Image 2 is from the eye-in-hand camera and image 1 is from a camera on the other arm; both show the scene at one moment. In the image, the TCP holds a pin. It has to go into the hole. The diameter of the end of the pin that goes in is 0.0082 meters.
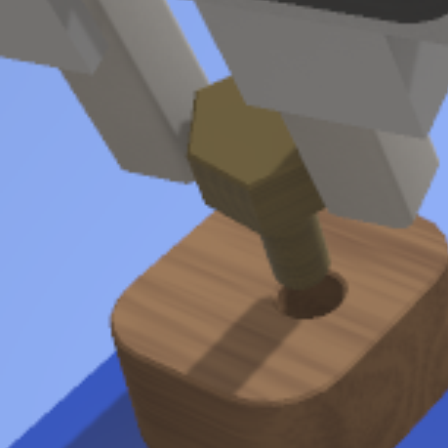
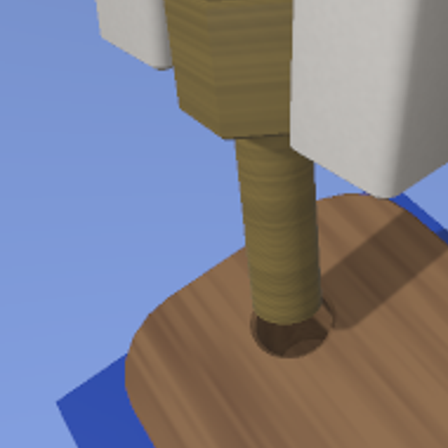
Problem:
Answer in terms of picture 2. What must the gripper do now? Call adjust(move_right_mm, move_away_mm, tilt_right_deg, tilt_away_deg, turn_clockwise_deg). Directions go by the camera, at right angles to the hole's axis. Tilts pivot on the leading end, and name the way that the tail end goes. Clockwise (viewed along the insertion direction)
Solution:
adjust(-0.1, 0.8, -12, -18, 0)
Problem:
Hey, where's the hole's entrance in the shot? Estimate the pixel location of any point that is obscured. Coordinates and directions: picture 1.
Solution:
(309,293)
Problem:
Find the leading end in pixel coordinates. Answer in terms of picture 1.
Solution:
(300,263)
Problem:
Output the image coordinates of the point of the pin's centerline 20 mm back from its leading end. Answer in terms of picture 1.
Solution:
(278,193)
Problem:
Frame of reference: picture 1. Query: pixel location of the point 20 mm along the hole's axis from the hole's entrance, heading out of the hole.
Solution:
(287,182)
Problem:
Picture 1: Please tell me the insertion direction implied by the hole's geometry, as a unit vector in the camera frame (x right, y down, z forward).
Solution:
[0.07, 0.77, 0.64]
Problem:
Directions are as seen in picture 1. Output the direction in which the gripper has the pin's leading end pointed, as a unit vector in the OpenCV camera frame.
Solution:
[0.03, 0.48, 0.88]
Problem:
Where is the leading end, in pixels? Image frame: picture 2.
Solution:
(286,301)
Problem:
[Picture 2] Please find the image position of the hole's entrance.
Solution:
(292,319)
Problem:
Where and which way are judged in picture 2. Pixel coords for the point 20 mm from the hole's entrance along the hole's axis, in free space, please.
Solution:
(256,221)
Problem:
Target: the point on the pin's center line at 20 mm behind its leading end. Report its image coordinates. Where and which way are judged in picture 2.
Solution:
(274,149)
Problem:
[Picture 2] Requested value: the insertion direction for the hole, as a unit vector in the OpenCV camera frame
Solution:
[0.22, 0.64, 0.74]
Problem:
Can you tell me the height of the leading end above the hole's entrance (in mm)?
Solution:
5.2
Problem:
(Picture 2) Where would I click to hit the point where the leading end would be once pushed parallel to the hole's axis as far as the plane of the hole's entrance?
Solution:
(295,323)
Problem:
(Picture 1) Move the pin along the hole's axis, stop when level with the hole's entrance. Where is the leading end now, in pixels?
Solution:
(306,290)
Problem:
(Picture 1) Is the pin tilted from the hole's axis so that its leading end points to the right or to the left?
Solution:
right
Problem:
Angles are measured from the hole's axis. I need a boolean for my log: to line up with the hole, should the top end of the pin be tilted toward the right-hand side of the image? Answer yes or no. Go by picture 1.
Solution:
yes
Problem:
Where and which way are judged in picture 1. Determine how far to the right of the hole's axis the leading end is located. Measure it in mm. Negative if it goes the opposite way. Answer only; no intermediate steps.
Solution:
-0.4
